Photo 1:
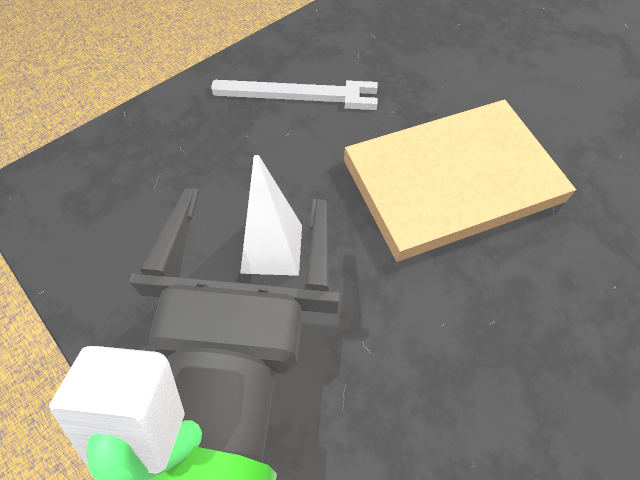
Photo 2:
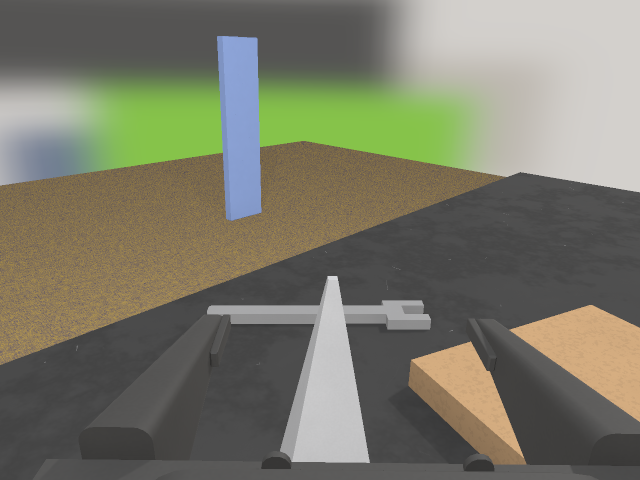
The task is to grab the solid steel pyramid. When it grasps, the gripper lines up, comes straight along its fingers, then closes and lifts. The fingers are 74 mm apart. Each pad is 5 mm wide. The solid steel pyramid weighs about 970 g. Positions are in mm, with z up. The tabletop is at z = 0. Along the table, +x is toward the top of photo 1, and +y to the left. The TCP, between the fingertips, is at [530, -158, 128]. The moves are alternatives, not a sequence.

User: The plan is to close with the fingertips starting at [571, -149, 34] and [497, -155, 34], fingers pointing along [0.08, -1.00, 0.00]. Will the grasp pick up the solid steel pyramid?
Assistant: No.

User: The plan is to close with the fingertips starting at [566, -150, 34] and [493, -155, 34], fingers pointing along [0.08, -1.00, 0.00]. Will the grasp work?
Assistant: No

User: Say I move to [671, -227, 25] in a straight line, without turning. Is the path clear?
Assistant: No.

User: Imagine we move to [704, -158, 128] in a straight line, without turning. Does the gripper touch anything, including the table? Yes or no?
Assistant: Yes
